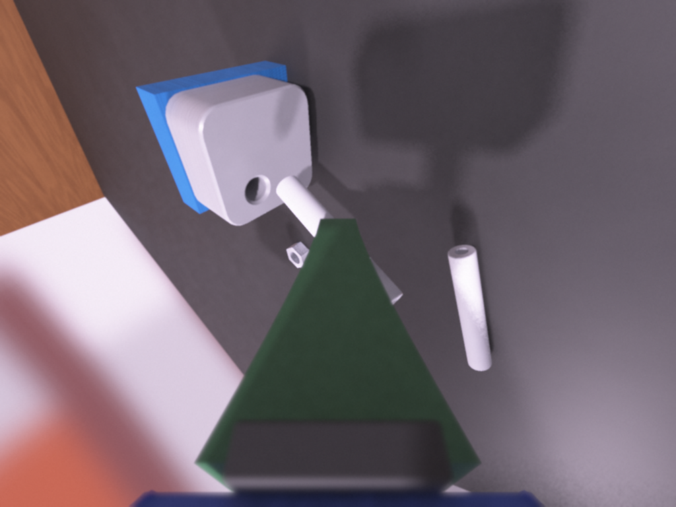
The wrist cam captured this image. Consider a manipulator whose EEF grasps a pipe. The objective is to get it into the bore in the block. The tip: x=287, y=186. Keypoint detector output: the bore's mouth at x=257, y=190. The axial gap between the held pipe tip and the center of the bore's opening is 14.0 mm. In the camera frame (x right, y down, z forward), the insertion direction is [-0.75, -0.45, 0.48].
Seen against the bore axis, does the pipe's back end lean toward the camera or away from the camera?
away

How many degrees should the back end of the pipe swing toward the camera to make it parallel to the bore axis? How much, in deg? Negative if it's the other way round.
8

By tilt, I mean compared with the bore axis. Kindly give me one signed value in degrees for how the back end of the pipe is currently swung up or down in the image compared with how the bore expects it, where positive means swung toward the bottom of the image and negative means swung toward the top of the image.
+18°

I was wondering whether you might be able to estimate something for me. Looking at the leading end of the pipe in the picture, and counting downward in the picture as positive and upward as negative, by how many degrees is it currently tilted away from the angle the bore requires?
-18°

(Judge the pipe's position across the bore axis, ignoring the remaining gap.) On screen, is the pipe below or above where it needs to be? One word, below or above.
above

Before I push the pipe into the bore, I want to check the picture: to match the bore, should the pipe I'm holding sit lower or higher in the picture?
lower

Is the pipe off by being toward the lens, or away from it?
Away from the lens, 2.8 mm.

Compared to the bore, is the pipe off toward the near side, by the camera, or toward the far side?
Toward the far side, 2.8 mm.

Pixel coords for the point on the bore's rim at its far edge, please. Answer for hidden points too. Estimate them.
x=266, y=194

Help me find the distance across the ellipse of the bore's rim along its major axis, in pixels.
25 px

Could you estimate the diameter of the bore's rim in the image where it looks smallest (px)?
20 px

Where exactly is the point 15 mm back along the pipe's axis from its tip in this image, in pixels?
x=305, y=206

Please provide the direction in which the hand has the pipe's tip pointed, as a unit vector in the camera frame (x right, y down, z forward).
[-0.63, -0.71, 0.31]

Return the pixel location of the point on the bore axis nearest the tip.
x=275, y=200

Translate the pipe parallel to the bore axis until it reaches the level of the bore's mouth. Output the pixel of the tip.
x=269, y=176
